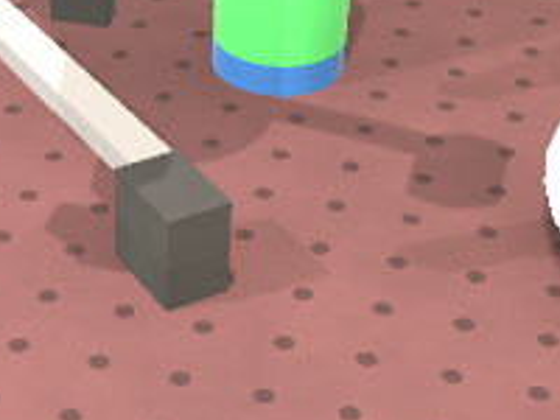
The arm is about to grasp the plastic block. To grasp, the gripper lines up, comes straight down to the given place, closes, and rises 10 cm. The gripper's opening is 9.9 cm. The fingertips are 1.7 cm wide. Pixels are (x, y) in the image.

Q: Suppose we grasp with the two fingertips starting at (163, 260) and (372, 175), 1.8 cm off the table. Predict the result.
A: A finger hits the plastic block on the way in.
